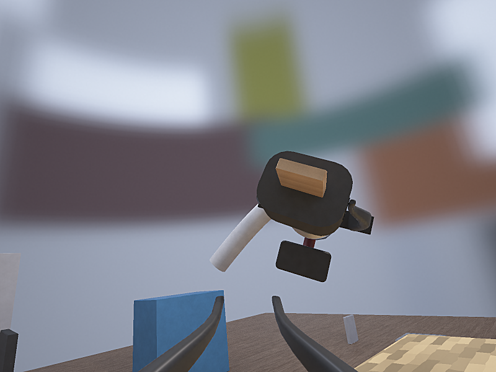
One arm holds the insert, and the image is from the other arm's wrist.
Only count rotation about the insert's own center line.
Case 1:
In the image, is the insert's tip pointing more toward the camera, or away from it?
Toward
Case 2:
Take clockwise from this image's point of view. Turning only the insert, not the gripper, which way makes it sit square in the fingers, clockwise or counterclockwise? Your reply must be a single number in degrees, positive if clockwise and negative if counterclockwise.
-5
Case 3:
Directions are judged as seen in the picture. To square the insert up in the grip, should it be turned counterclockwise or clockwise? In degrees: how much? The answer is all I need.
Counterclockwise, 5°
